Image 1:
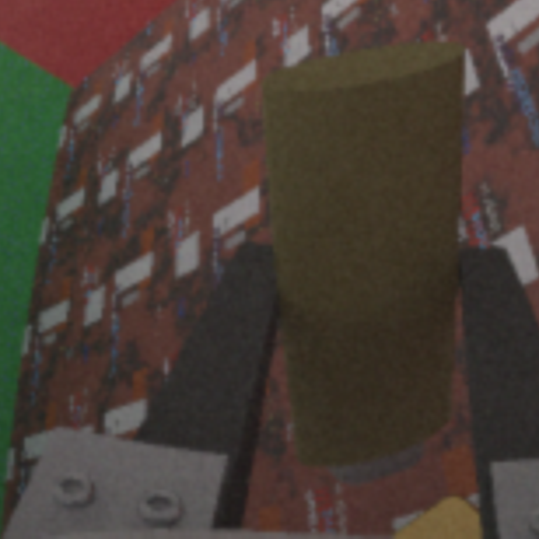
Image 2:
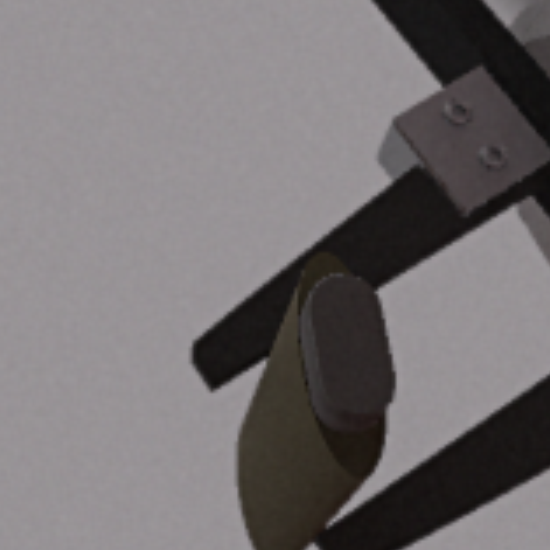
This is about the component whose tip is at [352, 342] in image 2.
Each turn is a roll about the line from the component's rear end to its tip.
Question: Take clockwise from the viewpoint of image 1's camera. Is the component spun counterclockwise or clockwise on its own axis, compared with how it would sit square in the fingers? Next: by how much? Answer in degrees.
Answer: 26 degrees counterclockwise
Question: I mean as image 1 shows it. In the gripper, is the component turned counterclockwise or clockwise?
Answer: counterclockwise
